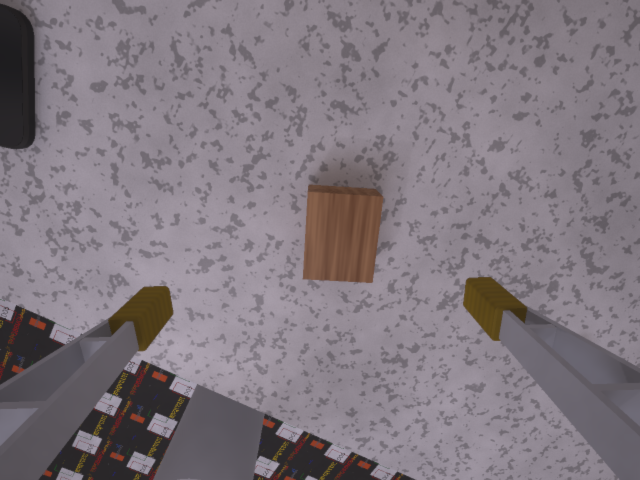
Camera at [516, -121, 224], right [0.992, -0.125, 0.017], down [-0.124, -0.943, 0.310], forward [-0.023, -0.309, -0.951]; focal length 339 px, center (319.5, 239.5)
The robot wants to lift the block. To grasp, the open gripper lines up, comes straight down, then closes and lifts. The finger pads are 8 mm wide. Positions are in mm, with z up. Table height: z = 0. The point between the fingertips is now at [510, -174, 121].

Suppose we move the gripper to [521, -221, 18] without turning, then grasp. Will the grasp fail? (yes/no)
yes
